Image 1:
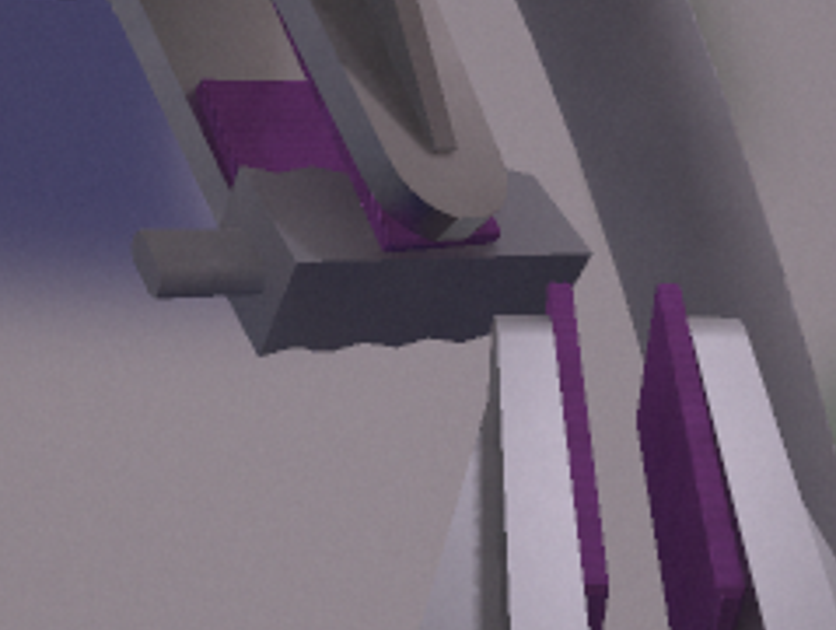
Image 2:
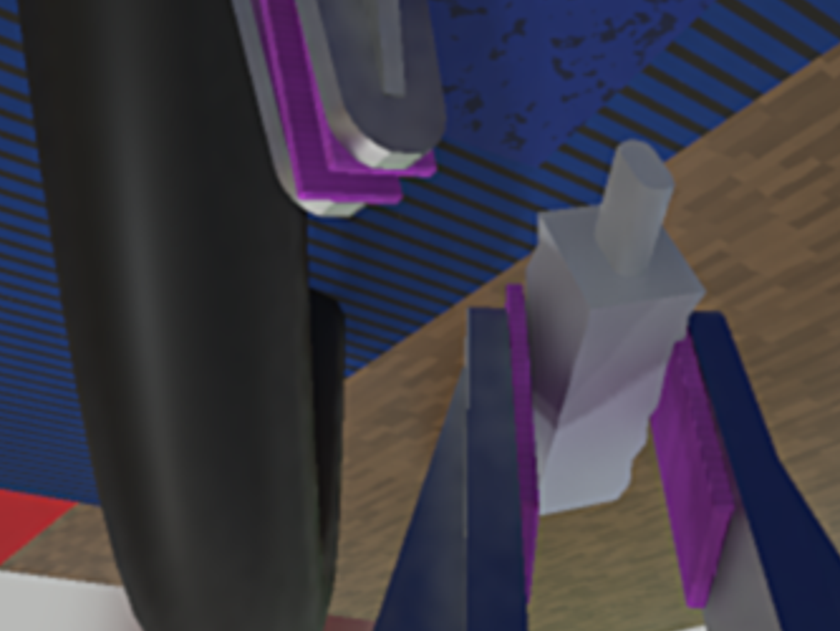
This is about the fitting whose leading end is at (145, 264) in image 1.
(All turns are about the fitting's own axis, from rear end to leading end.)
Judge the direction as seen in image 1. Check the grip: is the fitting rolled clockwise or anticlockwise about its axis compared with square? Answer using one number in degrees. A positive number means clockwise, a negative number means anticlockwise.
-17.7

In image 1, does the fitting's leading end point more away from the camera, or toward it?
toward

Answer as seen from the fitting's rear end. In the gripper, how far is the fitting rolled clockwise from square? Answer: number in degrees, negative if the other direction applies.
17.7
